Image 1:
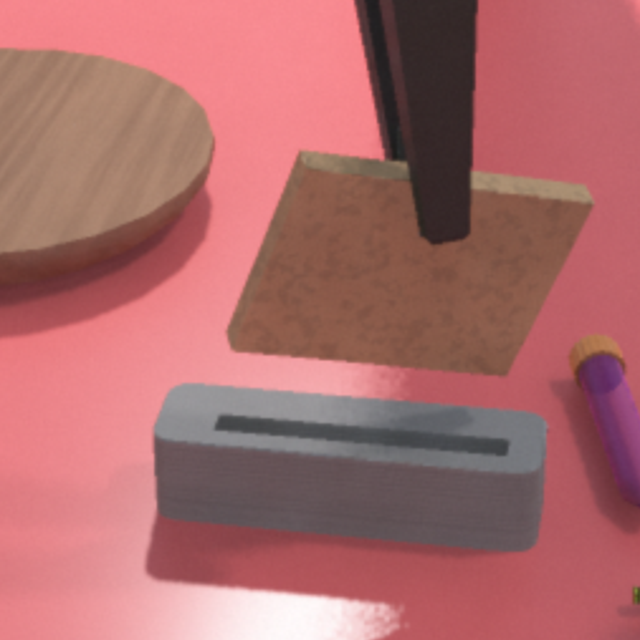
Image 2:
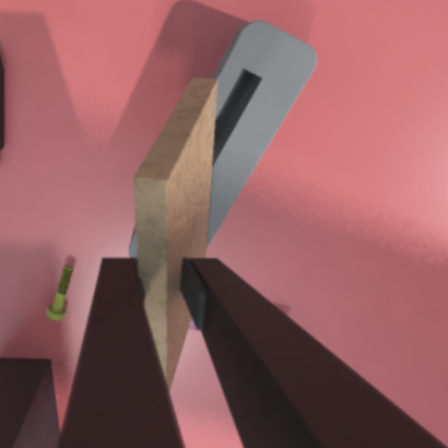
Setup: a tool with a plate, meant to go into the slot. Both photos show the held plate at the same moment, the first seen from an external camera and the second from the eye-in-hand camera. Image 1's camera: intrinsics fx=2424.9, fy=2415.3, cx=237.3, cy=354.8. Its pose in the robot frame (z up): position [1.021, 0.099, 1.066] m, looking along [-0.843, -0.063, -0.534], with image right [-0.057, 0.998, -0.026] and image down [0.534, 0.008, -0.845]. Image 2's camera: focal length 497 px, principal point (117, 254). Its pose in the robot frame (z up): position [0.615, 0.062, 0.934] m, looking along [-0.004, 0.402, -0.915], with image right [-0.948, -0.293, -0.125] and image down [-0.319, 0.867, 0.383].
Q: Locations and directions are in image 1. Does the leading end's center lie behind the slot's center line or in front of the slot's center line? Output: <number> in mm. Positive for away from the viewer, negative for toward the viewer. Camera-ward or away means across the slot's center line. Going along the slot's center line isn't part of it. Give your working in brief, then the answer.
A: Image 1: leading end at (368, 355), slot at (360, 434)
Image 2: leading end at (199, 190), slot at (200, 169)
Let g be the gap along the axis, d the offset away from image 1's camera, and s the offset to the right in image 1
s ≈ 1.5 mm
In image 1 it looks 16.4 mm out along the axis: 0.83 g + 0.56 d = 16.4
In image 2 it looks -0.9 mm across the axis (right is positive): 0.89 d - 0.45 s = -0.9
Solving: g = 19.9 mm, d = -0.3 mm
So: -0.3
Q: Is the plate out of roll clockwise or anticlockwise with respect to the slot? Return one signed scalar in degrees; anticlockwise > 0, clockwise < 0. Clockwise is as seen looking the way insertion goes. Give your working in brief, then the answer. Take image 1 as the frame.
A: Across its leading end, its midline runs from (228, 342) to (502, 367)
Matched to the slot, that would run from (228, 301) to (507, 409)
So it's rolled about 25° anticlockwise
So: 25
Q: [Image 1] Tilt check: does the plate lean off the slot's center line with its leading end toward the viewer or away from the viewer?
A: away
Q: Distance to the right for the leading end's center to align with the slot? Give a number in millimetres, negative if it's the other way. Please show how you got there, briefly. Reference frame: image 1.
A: Leading end at (368, 355), slot at (360, 434)
Gap along the axis ≈ 20.0 mm
Pushed straight in, it lands at (368, 435)
Its miss has a component of 7.2 px to the right
Scale that way ≈ 4.77 px/mm
Offset = 7.2 / 4.77 = 1.5 mm
So: -1.5
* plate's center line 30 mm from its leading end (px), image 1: (418, 245)
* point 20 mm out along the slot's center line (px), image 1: (360, 354)
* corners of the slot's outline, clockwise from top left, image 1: (219, 413), (510, 439), (507, 456), (213, 430)
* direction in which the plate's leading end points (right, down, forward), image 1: [-0.30, 0.73, 0.62]
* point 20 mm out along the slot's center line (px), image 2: (202, 185)
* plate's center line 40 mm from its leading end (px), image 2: (162, 285)
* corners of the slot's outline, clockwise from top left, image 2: (243, 68), (262, 78), (163, 254), (146, 246)
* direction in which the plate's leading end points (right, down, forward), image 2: [0.32, -0.61, 0.72]
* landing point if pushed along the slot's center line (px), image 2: (197, 173)
